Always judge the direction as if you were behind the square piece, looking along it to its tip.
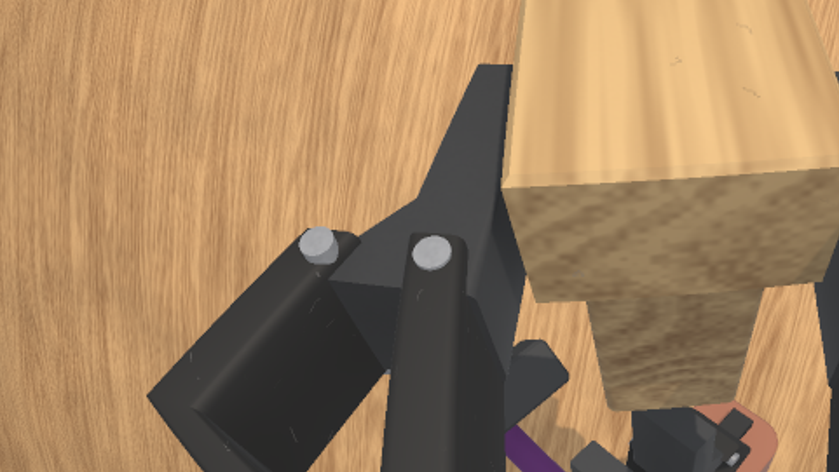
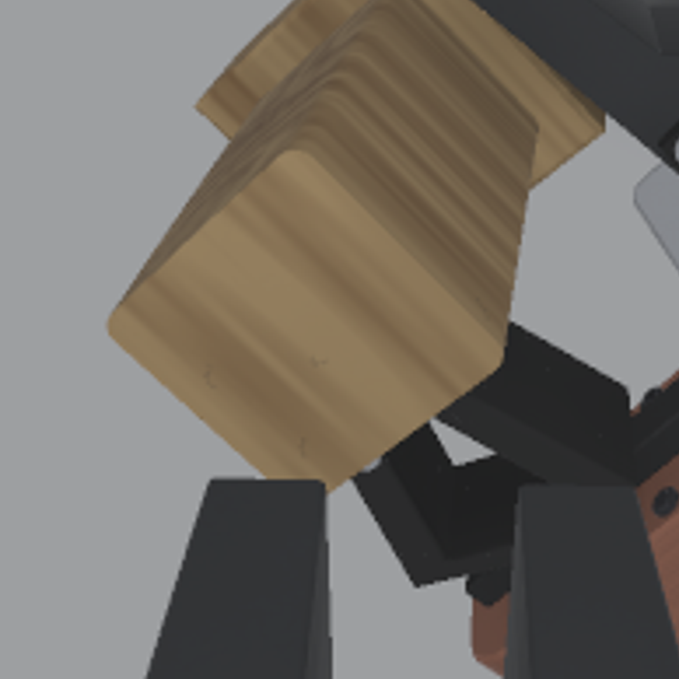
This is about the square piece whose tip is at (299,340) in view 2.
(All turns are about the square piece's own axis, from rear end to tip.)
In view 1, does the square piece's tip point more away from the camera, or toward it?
away
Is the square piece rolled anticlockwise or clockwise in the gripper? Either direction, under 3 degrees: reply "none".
anticlockwise
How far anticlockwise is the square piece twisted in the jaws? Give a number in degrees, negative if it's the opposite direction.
6
